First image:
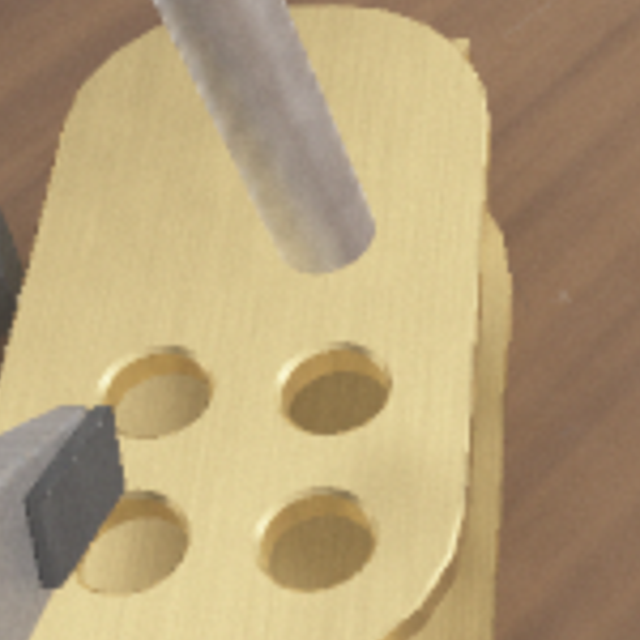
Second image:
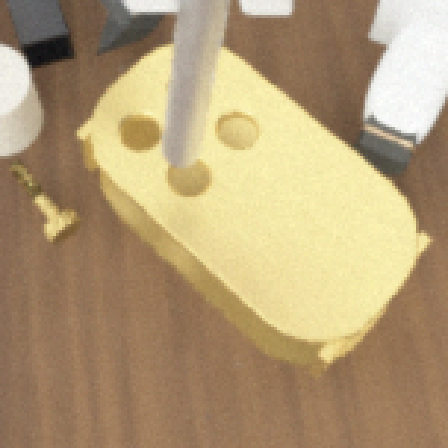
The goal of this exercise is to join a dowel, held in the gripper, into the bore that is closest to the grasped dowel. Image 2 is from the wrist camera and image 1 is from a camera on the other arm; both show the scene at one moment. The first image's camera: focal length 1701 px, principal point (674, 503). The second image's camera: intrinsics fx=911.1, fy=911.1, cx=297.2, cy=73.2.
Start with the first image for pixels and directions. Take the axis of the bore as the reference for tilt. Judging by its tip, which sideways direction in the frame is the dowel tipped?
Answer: Right

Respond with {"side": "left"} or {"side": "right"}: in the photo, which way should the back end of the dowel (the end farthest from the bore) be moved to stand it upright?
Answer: {"side": "right"}

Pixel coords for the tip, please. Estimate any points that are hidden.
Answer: (326, 235)

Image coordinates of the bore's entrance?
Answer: (332, 388)

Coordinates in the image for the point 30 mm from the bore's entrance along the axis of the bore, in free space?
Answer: (273, 181)

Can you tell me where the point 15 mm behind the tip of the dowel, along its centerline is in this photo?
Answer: (272, 115)

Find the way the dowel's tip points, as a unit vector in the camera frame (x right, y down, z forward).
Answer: [0.13, 0.54, 0.83]

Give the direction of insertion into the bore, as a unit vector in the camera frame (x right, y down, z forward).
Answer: [0.01, 0.55, 0.84]

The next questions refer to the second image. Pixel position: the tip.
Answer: (181, 150)

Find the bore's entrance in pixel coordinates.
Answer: (190, 175)

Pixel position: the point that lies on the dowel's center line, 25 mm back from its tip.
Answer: (190, 92)

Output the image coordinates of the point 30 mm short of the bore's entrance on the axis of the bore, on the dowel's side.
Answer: (189, 125)

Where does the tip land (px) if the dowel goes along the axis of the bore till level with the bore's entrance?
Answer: (182, 185)

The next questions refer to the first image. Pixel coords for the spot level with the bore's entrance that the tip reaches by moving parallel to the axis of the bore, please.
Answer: (365, 383)

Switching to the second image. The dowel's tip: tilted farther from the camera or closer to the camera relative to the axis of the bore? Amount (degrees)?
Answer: 5.2 degrees closer
